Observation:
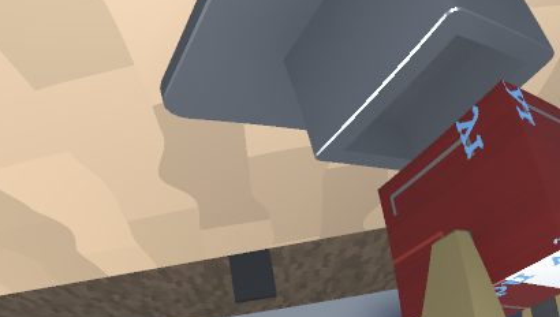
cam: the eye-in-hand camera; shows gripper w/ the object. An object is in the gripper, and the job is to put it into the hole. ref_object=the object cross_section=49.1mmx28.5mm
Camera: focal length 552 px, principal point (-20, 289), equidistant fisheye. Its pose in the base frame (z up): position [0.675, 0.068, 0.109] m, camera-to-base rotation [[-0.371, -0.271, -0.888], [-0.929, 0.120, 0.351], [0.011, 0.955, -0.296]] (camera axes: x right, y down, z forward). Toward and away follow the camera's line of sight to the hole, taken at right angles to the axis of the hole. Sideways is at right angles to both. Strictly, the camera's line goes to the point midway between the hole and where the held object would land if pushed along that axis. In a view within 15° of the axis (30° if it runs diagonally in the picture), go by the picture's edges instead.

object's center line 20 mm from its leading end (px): (495, 228)
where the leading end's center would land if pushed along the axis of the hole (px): (453, 105)

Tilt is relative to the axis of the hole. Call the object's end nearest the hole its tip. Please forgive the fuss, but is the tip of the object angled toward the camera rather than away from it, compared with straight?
No

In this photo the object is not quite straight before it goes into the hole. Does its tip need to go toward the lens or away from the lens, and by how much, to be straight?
Toward the lens, 4.4°

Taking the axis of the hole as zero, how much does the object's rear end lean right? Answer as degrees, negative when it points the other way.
-1.6

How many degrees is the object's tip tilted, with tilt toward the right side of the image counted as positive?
1.6°

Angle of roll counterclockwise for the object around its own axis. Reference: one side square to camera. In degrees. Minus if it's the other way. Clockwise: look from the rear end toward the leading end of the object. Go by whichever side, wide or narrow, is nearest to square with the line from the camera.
33.9
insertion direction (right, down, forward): [-0.01, -0.96, 0.30]
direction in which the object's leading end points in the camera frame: [0.07, -0.95, 0.32]
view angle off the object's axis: 63.5°
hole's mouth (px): (434, 107)

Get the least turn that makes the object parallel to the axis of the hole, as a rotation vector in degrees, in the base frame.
[4, -3, 0]
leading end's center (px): (471, 151)
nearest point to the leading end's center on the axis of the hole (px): (452, 154)

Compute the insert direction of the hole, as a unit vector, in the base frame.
[0.00, 0.00, -1.00]

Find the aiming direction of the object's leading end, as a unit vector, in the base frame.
[-0.05, -0.07, -1.00]
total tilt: 4.7°
